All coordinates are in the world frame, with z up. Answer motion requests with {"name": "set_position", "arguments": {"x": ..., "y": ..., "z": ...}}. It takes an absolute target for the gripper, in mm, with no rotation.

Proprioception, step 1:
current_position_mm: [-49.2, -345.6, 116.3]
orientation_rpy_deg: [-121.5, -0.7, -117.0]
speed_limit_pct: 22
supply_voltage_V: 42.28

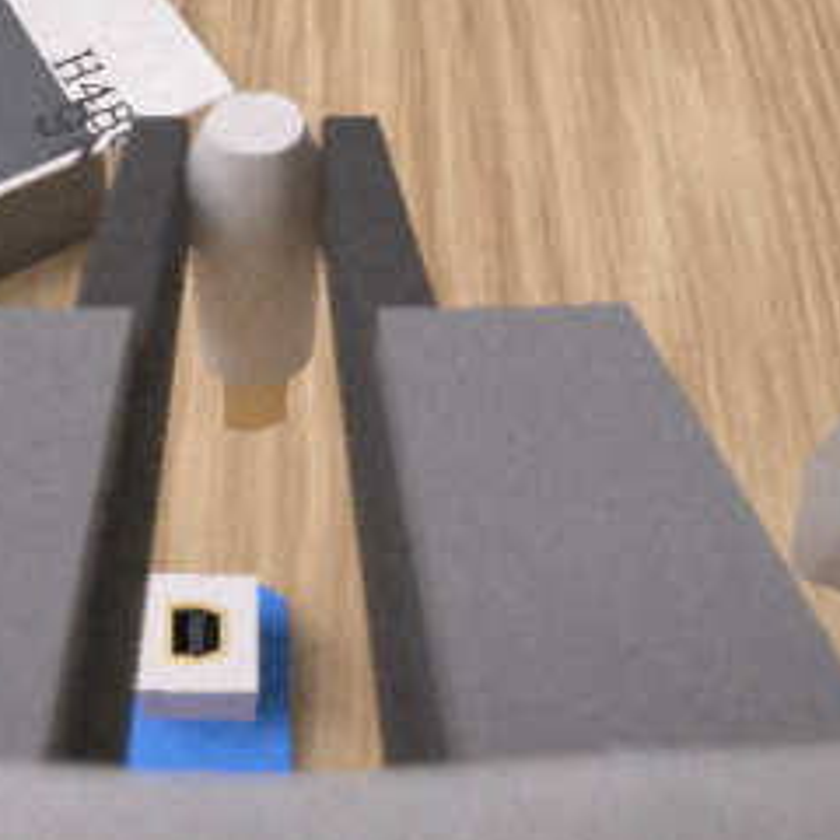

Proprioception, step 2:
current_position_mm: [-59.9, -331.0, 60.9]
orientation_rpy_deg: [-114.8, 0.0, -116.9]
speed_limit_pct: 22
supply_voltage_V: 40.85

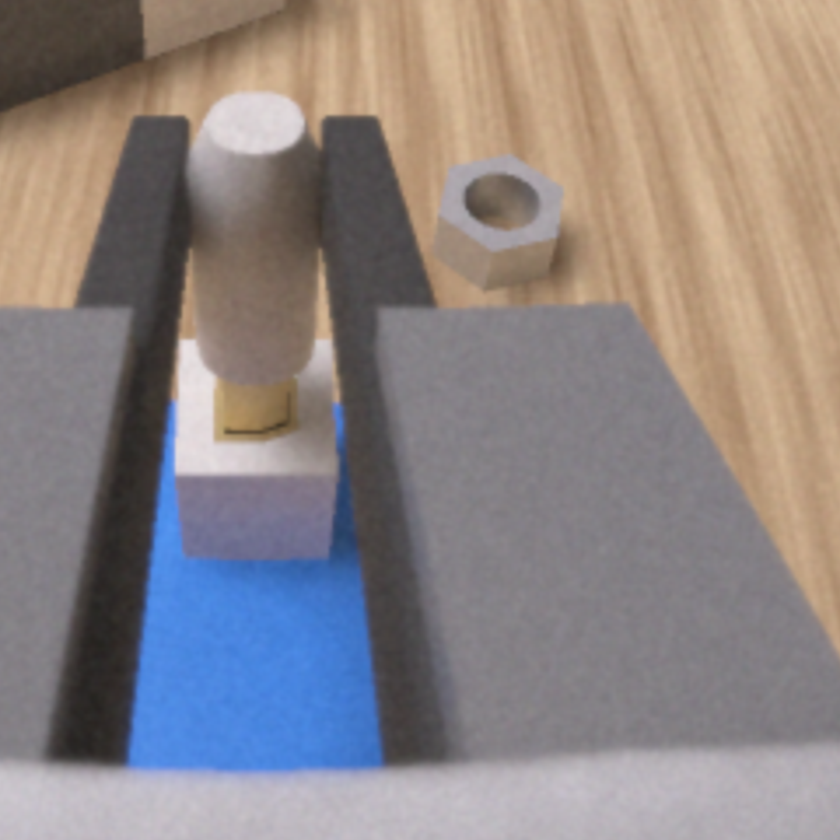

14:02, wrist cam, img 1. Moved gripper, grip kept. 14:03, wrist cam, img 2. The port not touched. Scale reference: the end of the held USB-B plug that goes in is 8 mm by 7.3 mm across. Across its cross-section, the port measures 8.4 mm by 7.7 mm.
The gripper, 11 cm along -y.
{"name": "set_position", "arguments": {"x": -59.9, "y": -441.0, "z": 60.9}}
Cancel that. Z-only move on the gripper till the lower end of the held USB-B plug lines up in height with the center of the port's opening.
{"name": "set_position", "arguments": {"x": -59.9, "y": -331.0, "z": 60.7}}
